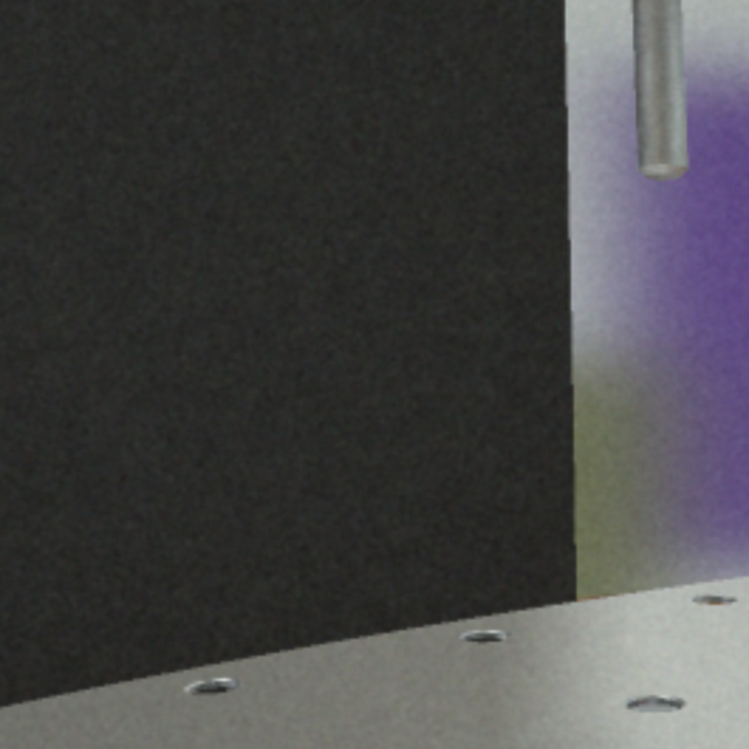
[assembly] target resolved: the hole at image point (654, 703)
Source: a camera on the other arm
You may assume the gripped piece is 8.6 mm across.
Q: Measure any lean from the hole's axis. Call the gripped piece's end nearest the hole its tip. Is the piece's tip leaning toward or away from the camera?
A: It's leaning toward the camera.
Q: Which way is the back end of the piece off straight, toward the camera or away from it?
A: Away from the camera, by 7.6°.
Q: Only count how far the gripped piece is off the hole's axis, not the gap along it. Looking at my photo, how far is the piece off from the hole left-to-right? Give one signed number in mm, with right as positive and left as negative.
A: +1.9 mm
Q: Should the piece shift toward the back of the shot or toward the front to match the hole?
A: Toward the front
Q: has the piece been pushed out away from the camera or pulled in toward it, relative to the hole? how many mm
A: pushed out away from the camera, 21.6 mm
